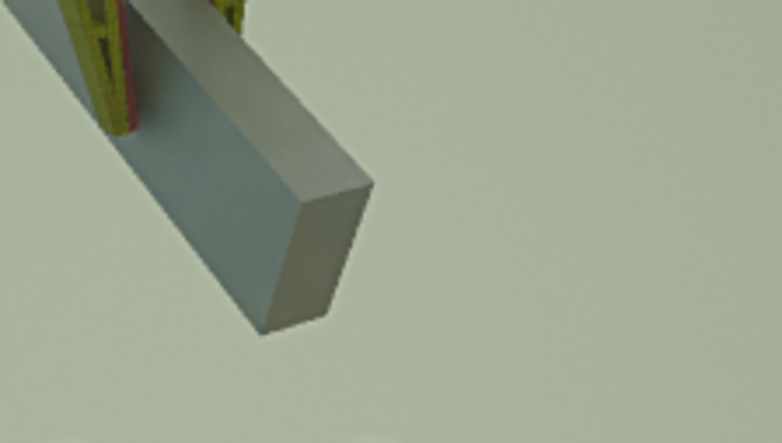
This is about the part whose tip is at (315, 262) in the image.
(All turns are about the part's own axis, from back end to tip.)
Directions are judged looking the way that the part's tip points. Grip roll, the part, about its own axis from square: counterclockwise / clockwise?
counterclockwise
